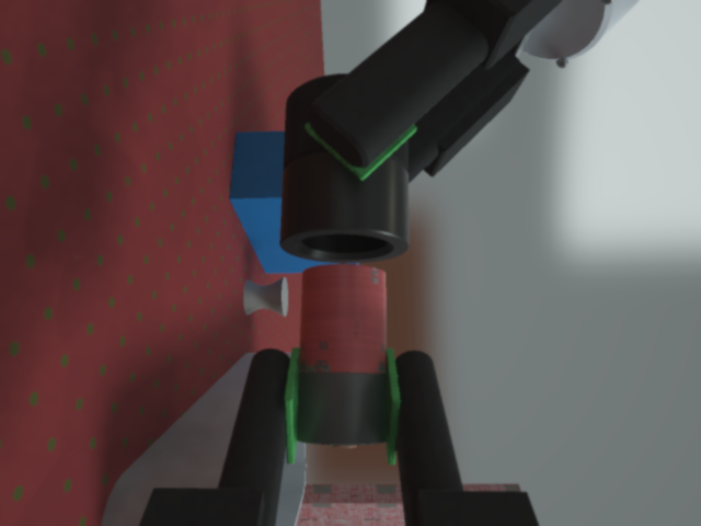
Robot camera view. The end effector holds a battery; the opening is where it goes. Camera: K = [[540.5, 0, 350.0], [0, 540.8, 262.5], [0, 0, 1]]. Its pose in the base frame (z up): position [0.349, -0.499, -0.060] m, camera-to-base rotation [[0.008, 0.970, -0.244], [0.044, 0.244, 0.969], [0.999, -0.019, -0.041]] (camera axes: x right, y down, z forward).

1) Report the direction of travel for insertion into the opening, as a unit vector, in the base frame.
[-1.00, -0.01, 0.02]

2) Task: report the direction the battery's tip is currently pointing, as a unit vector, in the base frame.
[-1.00, -0.01, 0.02]

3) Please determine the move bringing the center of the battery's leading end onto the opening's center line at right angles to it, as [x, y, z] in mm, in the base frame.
[0.0, 0.0, 0.0]
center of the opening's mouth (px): (344, 248)
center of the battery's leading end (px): (344, 272)
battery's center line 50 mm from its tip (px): (341, 441)
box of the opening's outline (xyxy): [301, 236, 387, 258]
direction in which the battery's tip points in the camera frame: [0.01, -0.97, 0.24]

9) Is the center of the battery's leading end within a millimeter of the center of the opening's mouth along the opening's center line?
no
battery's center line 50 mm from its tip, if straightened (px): (341, 441)
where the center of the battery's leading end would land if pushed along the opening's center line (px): (344, 248)
